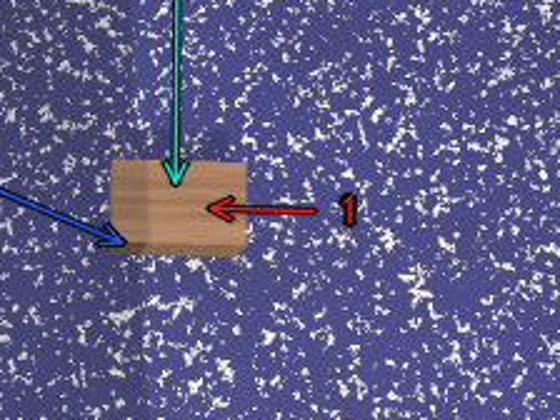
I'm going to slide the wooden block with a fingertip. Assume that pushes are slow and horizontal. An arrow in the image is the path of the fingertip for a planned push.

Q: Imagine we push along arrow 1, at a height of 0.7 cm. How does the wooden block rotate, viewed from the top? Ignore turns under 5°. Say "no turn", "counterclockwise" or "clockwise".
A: no turn
